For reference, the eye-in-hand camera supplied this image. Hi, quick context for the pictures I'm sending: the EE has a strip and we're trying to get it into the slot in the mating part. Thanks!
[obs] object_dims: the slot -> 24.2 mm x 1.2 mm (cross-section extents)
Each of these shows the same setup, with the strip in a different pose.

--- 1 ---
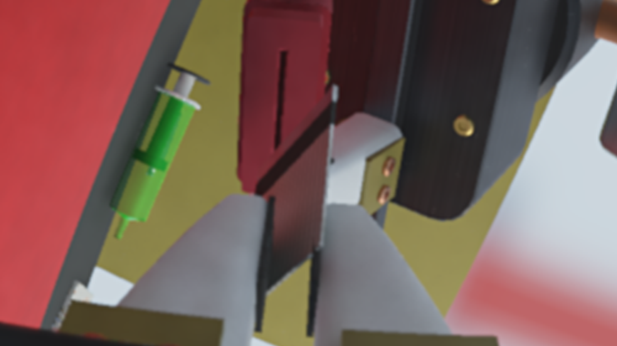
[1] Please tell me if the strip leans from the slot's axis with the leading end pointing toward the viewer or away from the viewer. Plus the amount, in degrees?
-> 12.2° toward
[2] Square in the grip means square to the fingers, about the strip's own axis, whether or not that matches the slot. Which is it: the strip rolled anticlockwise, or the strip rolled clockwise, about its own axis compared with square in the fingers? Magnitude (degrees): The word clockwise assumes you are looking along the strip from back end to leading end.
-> 30.1° clockwise
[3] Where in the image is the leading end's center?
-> (296, 129)
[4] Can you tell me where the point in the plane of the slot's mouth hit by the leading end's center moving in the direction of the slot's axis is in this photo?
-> (298, 114)
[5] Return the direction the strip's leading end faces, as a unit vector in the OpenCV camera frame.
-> [0.06, -0.60, 0.80]
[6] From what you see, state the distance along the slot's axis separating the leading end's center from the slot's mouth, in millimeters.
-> 5.9

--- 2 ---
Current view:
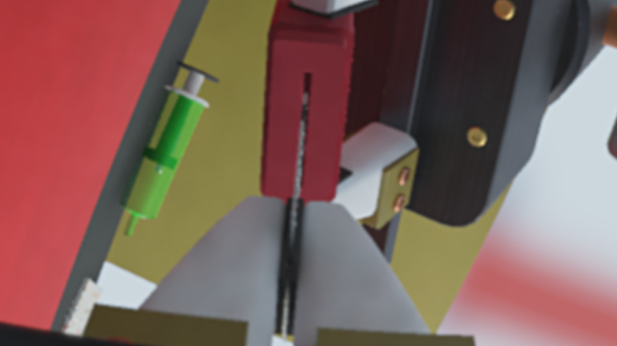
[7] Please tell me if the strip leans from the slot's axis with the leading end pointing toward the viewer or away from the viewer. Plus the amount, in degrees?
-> 0.0°
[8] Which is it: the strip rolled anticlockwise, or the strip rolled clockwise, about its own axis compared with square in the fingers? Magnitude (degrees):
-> 0.0°
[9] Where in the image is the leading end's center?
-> (300, 153)
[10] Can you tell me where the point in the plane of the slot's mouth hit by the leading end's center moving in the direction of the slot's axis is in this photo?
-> (302, 131)
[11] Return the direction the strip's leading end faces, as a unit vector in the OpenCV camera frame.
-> [0.02, -0.43, 0.90]
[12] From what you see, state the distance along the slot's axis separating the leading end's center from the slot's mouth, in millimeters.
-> 8.0

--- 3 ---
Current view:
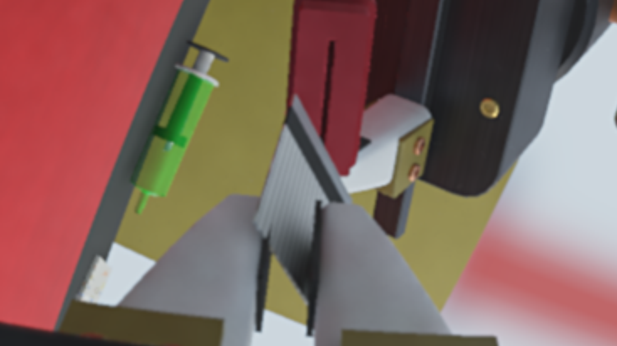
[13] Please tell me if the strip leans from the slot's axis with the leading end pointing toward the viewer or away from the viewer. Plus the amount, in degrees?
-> 1.2° toward
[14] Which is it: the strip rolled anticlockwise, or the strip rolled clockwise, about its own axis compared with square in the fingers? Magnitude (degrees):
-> 29.9° anticlockwise
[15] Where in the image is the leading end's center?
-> (323, 149)
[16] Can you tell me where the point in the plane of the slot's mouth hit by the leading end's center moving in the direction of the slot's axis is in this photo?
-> (325, 108)
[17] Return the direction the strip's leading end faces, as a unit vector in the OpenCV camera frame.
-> [0.11, -0.47, 0.88]
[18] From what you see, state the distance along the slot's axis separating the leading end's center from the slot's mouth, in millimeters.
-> 15.4

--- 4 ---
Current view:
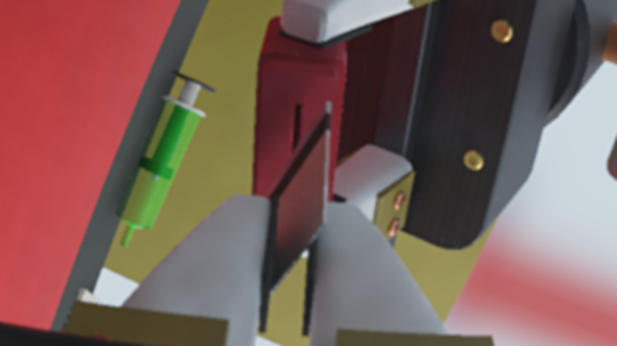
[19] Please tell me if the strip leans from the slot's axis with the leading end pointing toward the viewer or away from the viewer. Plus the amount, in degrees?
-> 0.0°
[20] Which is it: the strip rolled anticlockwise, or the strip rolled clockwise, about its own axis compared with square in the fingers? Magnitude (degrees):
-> 25.7° clockwise
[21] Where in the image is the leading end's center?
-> (294, 153)
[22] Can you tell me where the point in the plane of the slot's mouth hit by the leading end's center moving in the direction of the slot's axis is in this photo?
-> (295, 146)
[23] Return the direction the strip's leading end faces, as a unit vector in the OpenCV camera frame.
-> [0.02, -0.43, 0.90]
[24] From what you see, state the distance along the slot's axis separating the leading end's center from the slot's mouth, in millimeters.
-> 2.4
